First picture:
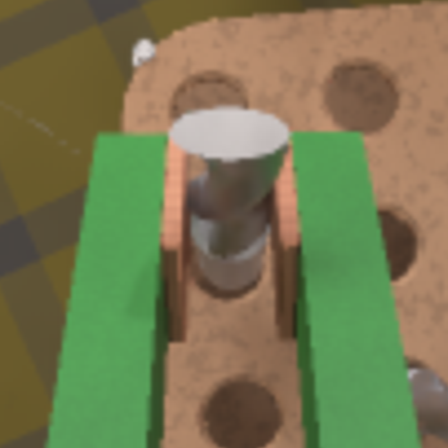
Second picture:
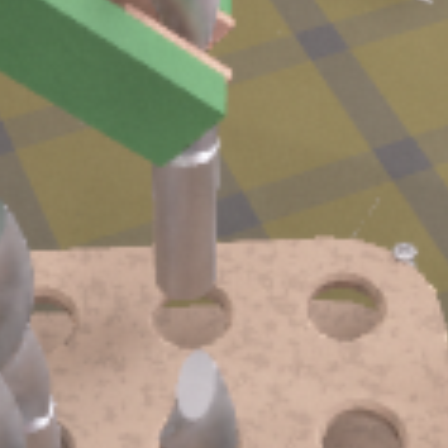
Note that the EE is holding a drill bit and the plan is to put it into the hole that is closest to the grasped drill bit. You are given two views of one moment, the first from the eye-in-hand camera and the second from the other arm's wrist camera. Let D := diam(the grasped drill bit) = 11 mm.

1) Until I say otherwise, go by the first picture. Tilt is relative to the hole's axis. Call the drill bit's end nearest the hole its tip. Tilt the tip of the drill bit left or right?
Left
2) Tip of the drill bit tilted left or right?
Right
